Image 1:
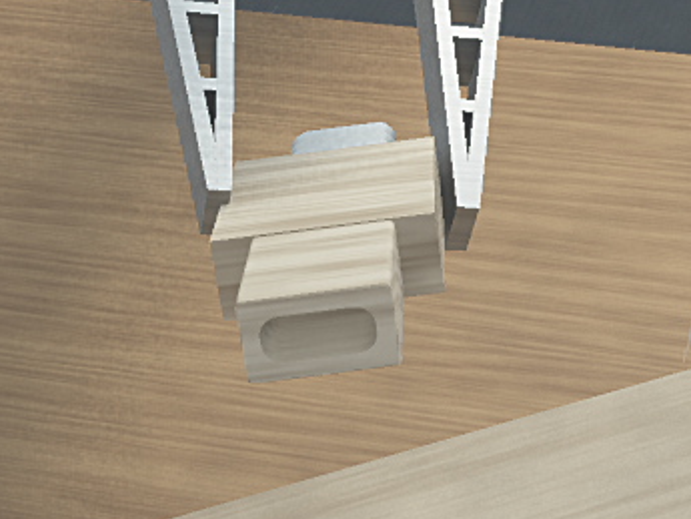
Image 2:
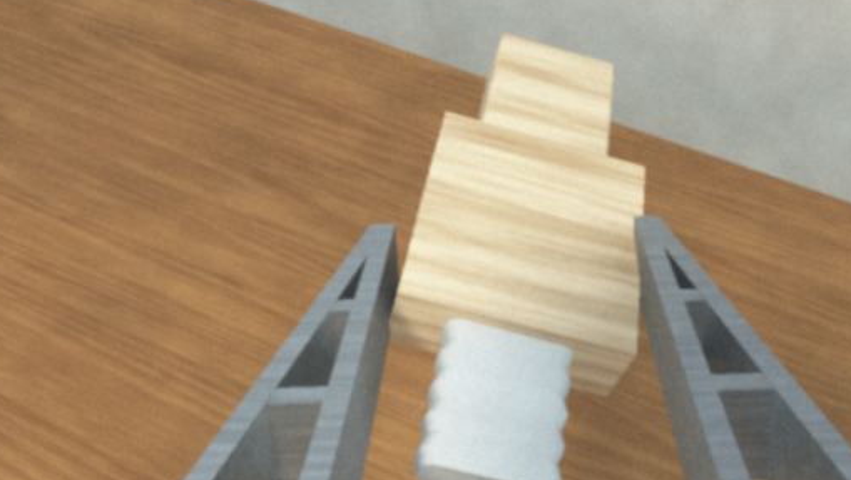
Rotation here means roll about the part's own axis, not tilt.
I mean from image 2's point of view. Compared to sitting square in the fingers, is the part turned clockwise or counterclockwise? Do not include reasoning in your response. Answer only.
clockwise
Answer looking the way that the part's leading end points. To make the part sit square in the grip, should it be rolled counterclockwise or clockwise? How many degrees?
counterclockwise, 15.5°
